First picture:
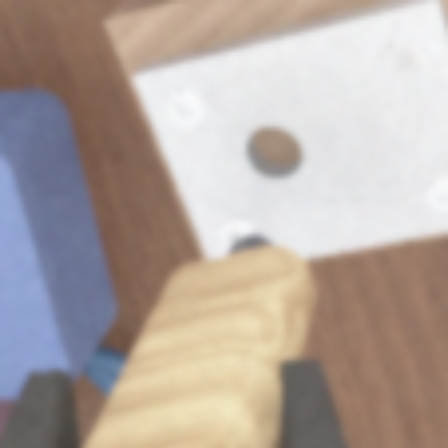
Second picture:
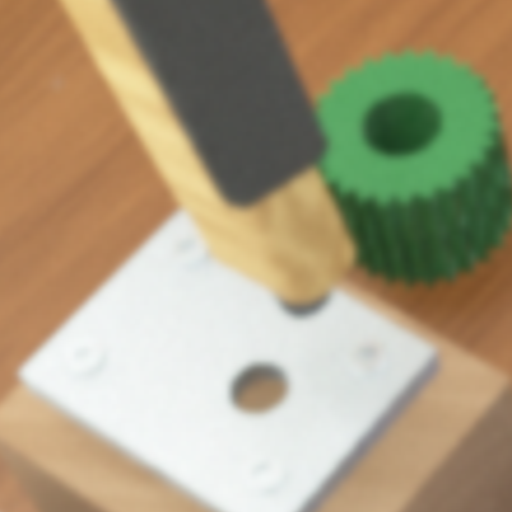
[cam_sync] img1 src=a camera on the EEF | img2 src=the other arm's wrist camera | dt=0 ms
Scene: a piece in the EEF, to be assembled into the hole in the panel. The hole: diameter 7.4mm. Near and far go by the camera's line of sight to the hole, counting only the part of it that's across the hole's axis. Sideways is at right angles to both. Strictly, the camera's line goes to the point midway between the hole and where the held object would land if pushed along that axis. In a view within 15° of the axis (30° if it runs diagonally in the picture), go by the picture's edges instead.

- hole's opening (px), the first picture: [274, 152]
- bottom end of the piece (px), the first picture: [255, 256]
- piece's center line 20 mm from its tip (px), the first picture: [222, 341]
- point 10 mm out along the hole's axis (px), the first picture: [254, 189]
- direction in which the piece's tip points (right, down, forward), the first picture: [0.12, -0.46, 0.88]
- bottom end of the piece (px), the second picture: [305, 296]
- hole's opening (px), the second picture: [259, 388]
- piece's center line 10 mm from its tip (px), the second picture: [277, 243]
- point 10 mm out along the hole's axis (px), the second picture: [238, 340]
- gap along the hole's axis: 1.1 cm
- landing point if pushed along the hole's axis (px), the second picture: [325, 347]
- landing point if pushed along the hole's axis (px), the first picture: [275, 215]
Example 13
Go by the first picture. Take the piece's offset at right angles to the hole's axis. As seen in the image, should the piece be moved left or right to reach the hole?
Left
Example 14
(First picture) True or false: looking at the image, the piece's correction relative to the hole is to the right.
False
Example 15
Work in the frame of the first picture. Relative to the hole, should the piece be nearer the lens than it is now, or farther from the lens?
Nearer
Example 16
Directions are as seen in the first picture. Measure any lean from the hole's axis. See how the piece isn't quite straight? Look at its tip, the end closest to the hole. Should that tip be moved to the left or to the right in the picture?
Right
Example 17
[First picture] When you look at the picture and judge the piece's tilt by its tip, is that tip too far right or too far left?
The tip is too far left.
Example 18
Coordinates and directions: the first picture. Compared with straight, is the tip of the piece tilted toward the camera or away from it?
The tip is tilted 5° away from the camera.
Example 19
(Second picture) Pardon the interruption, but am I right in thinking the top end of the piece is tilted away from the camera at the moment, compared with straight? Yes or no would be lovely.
Yes
